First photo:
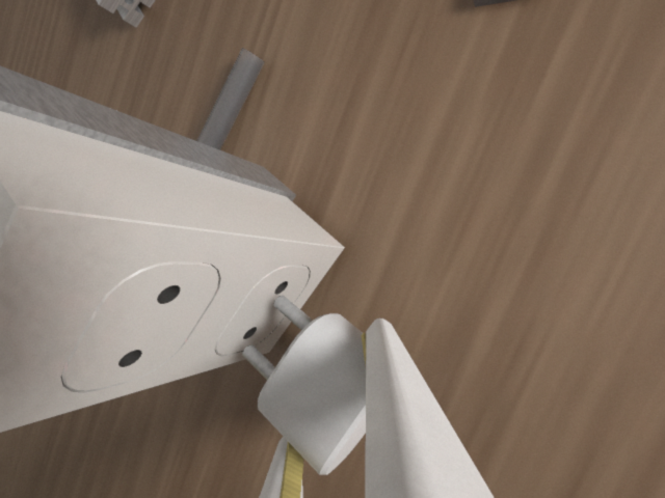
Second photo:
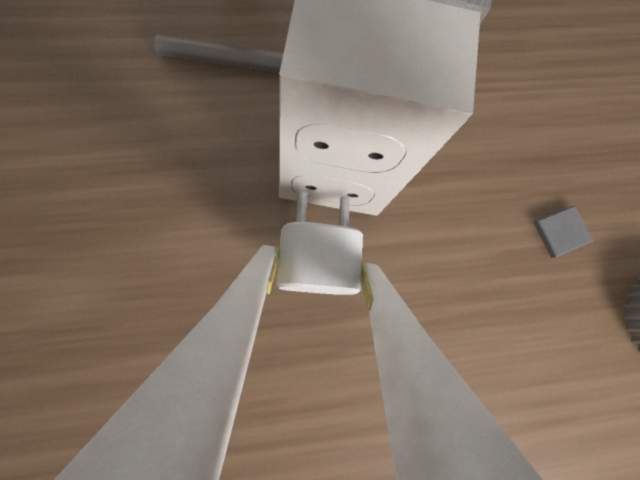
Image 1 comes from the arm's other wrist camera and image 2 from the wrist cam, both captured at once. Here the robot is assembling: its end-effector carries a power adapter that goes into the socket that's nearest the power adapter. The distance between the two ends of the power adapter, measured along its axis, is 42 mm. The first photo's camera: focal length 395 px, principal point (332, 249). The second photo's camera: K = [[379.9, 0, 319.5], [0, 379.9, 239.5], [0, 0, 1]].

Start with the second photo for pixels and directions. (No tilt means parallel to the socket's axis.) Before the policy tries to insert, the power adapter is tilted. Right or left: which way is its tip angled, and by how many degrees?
Left, 5 degrees
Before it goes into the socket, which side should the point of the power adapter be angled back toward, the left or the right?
It should be angled back toward the right.
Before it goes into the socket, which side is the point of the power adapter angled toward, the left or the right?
It's angled toward the left.
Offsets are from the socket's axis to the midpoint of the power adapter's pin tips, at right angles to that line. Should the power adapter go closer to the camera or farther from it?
Farther
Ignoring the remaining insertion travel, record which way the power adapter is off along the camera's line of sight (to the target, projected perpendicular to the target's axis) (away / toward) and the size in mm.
Toward, 1.8 mm
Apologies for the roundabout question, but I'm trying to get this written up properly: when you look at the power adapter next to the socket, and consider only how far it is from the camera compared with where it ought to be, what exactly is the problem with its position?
It's too close to the camera
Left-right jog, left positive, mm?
-3.2 mm
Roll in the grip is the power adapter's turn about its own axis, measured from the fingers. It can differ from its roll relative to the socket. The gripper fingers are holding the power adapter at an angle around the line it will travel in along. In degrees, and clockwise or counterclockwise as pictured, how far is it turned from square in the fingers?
5 degrees, clockwise
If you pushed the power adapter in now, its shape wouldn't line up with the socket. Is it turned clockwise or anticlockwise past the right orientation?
It's turned clockwise past it.
